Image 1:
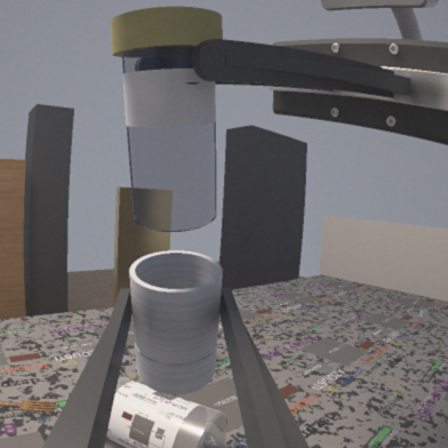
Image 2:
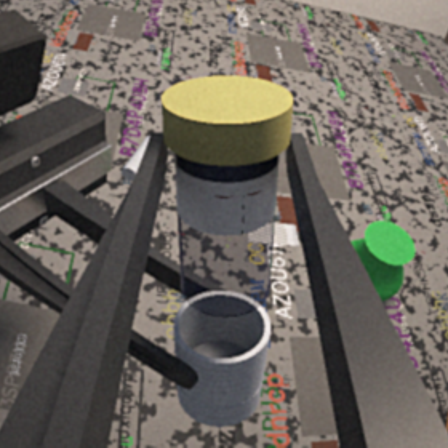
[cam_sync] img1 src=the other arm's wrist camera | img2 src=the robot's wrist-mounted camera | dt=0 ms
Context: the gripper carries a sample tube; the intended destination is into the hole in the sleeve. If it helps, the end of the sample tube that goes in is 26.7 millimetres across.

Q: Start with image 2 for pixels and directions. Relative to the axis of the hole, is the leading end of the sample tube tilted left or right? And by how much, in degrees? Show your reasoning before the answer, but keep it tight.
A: Leading end at (225, 288)
50 mm back along its center line: (226, 142)
If it were straight, that would be at (231, 148)
The difference has a component of 4.9 px left
At about 4.01 px/mm, that's 4.9 / 4.01 = 1.2 mm
Its back end leans asin(1.2 / 50) = 1° that way, so its leading end points right
Answer: Right, 1°

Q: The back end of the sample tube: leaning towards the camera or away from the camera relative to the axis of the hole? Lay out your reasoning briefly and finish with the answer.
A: Leading end at (225, 288)
50 mm back along its center line: (226, 142)
If it were straight, that would be at (231, 148)
The difference has a component of 6.2 px away from the camera
At about 2.0 px/mm, that's 6.2 / 2.0 = 3.1 mm
Its back end leans asin(3.1 / 50) = 4° that way, so its leading end points towards the camera
Answer: Away
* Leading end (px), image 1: (175, 217)
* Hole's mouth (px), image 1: (176, 269)
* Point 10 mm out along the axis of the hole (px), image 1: (176, 241)
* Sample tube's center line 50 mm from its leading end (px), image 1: (168, 58)
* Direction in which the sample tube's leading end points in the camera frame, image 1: [0.04, 0.90, 0.43]
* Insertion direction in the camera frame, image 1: [0.00, 0.92, 0.38]
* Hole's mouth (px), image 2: (222, 324)
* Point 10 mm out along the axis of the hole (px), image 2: (222, 305)
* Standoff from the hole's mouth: 18.2 mm
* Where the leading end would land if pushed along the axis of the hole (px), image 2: (223, 325)
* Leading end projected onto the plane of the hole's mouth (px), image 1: (175, 268)

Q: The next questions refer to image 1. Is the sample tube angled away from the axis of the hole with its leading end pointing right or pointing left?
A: Right

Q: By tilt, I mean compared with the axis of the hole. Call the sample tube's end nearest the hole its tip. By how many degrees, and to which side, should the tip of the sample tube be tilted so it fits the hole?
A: 2° to the left
